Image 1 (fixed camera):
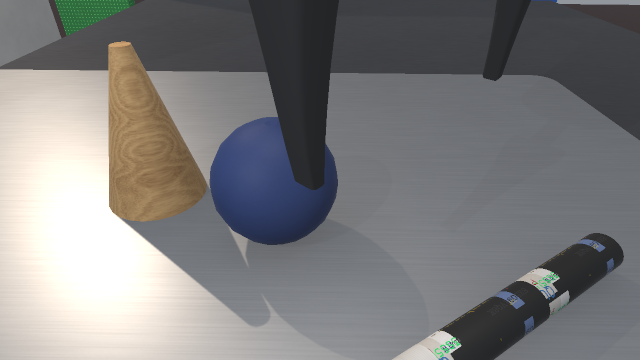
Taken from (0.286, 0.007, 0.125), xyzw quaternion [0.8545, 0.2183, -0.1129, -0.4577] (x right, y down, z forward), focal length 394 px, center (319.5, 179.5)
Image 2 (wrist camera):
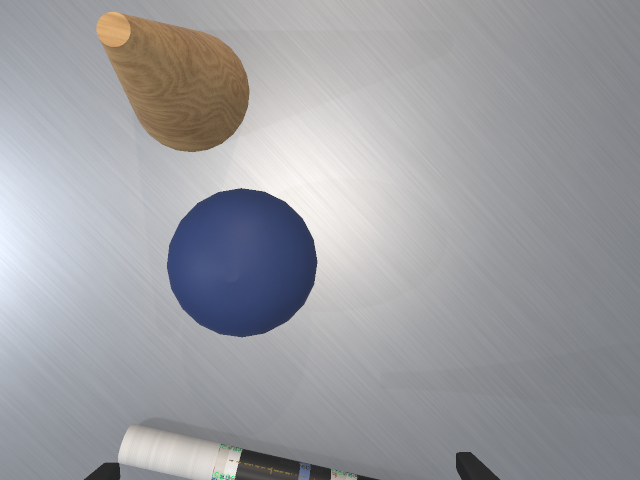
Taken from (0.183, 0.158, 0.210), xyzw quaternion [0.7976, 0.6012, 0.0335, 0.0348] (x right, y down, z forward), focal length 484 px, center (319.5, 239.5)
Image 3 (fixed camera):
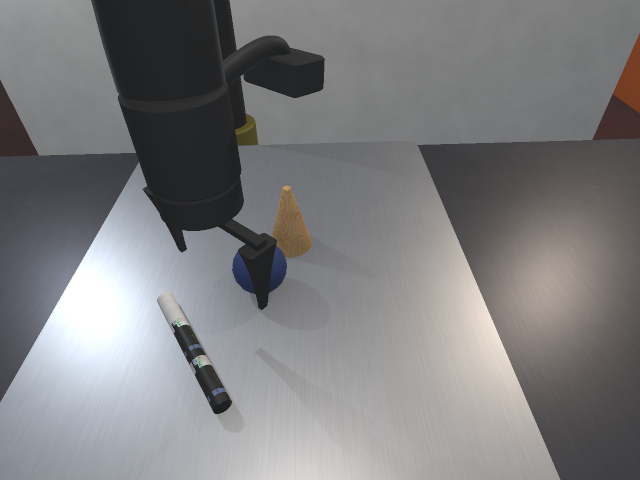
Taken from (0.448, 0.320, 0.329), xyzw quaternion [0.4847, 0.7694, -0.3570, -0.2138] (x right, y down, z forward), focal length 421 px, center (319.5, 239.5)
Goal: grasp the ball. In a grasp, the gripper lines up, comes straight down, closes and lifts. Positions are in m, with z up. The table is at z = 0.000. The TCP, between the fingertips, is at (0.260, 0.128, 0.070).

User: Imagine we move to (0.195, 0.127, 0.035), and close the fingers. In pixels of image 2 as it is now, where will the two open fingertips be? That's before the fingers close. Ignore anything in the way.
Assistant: (100, 253) and (381, 246)

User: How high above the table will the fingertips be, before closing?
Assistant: 0.035 m

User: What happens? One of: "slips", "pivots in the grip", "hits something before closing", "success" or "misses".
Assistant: success
